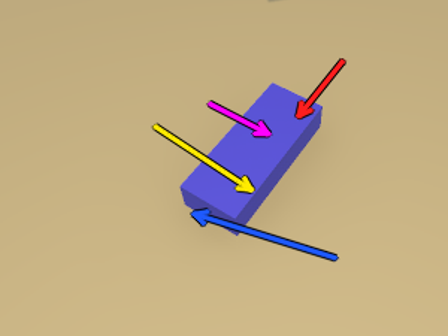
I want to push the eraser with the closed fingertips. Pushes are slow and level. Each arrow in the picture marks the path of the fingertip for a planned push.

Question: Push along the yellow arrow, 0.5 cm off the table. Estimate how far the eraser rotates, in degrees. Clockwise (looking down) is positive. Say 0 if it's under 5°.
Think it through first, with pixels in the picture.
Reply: The push goes from [155, 126] to [251, 189].
In the picture, it goes mostly right.
The center of mass is at [256, 153].
The push's line passes below the center of mass.
Pushing right, below the center of mass, turns it counterclockwise.
Answer: -37
